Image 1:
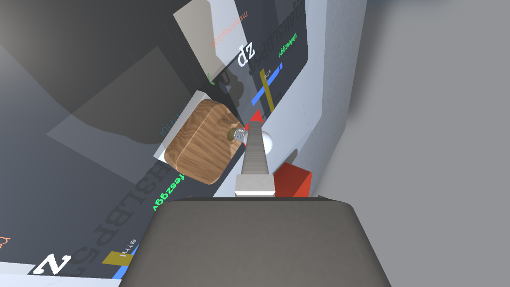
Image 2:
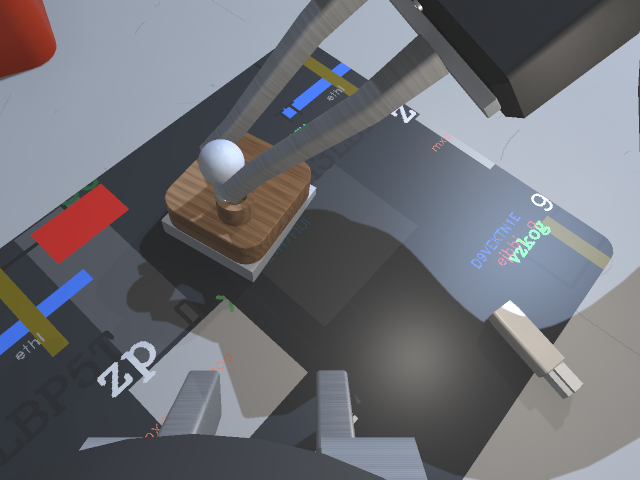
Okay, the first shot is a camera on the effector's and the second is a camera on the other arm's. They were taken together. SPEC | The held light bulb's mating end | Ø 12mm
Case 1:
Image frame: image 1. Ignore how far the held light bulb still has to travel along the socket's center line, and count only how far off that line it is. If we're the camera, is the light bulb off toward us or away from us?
away from us

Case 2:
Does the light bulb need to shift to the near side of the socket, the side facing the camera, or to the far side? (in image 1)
near
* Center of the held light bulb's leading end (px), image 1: (238, 133)
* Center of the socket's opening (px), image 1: (232, 134)
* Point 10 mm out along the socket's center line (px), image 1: (240, 138)
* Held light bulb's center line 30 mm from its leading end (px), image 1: (263, 145)
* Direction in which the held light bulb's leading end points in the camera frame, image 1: [-0.77, -0.37, 0.52]
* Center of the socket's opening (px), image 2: (234, 194)
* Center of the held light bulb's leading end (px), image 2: (225, 194)
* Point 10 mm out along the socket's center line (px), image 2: (233, 183)
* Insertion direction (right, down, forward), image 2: [-0.08, 0.52, 0.85]
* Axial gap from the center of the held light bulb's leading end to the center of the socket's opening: 3 mm
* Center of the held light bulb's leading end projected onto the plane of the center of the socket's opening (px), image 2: (225, 197)
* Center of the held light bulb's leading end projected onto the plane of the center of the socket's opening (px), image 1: (236, 132)
